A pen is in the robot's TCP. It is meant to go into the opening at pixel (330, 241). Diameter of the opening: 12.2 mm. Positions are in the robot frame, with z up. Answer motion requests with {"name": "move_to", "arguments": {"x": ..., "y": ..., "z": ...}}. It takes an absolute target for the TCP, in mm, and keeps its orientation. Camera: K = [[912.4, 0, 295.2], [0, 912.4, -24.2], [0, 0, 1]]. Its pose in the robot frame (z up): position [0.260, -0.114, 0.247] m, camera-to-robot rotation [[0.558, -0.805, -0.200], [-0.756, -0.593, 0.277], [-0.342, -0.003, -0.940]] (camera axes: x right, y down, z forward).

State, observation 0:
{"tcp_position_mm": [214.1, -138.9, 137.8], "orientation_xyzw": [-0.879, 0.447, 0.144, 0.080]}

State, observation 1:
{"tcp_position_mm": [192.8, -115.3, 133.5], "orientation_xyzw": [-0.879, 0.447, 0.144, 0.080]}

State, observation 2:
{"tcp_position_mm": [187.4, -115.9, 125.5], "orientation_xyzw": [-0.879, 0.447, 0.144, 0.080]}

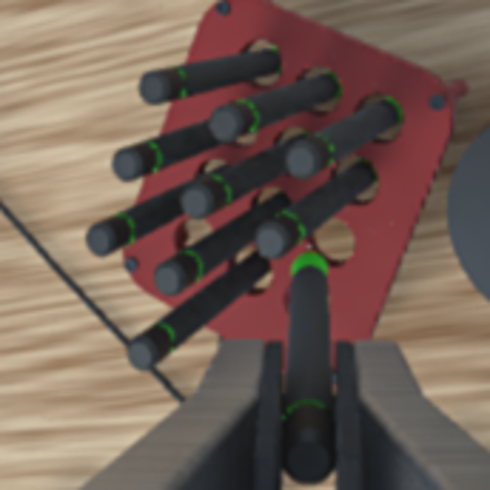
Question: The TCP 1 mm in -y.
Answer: {"name": "move_to", "arguments": {"x": 187.4, "y": -116.9, "z": 125.5}}

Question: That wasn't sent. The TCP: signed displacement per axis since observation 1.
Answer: [-5.4, -0.6, -8.0]

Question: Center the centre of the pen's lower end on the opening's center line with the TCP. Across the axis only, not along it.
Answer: {"name": "move_to", "arguments": {"x": 179.0, "y": -116.4, "z": 125.5}}

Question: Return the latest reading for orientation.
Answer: [-0.879, 0.447, 0.144, 0.080]
